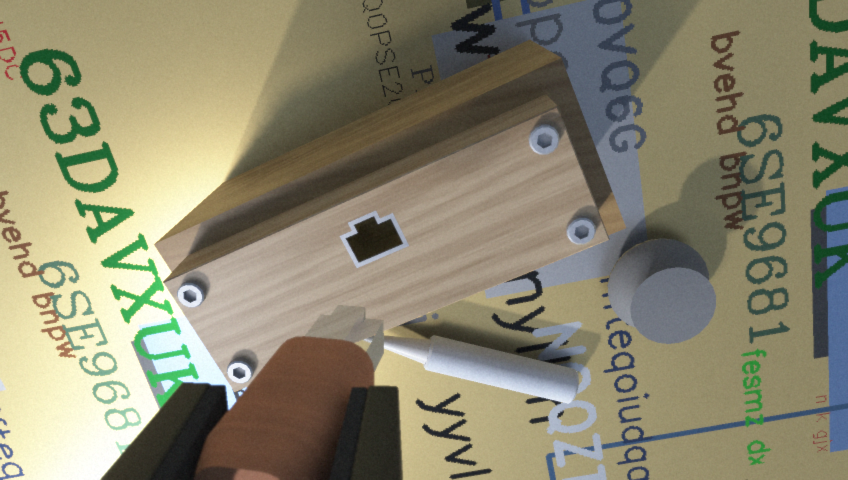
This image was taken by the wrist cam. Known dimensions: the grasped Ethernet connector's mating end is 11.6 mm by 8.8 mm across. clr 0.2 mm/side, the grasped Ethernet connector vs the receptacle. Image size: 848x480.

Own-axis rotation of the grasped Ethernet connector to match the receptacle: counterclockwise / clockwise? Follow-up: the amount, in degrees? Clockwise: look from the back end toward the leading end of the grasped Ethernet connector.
counterclockwise, 25°
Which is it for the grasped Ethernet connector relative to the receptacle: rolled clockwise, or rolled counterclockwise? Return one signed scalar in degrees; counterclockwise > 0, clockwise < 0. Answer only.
-25
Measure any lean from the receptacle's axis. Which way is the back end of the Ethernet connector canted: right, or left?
It's canted left.
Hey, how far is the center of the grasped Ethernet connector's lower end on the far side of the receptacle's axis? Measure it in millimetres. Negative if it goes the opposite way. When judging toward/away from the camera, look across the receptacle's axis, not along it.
1.8
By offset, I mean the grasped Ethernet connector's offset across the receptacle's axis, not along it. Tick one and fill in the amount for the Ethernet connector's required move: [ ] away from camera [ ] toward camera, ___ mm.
Toward camera, 1.8 mm
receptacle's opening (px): [374, 240]
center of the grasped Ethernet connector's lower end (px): [352, 333]
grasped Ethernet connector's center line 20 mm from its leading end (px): [316, 392]
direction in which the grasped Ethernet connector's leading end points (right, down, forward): [0.18, -0.33, 0.93]
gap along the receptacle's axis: 42.2 mm
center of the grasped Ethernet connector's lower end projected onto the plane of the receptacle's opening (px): [374, 248]
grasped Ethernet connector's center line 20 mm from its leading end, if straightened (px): [336, 395]
